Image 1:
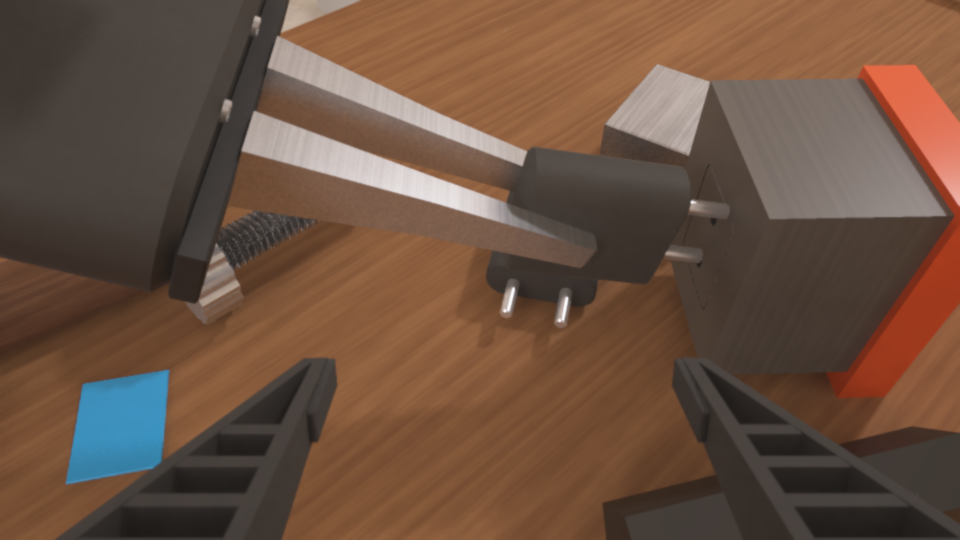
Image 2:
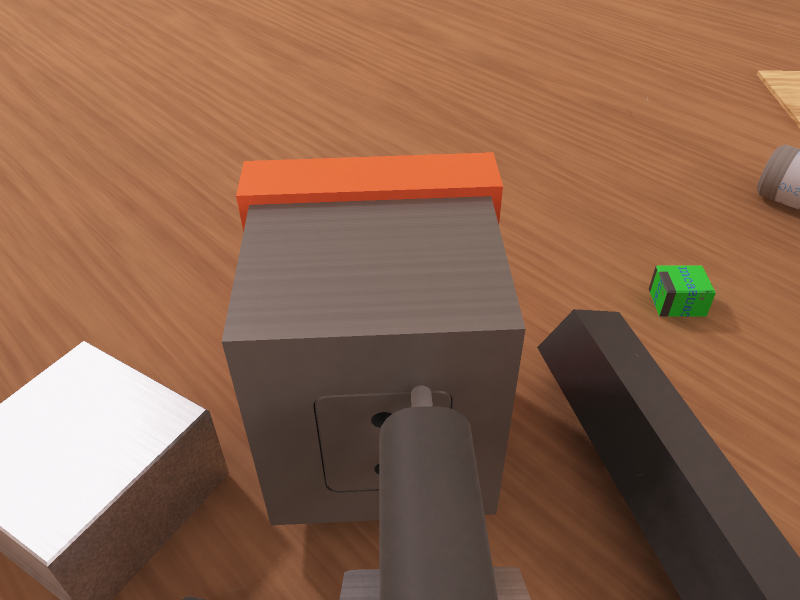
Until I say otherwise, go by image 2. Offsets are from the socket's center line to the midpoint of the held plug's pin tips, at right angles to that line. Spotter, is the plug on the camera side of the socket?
Yes
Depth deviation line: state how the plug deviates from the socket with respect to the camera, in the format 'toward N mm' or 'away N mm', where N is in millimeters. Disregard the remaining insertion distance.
toward 9.6 mm
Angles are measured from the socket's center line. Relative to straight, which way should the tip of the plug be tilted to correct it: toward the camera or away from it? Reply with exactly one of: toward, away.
toward
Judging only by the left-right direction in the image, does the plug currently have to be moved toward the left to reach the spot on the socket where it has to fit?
Yes
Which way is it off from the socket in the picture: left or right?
Right
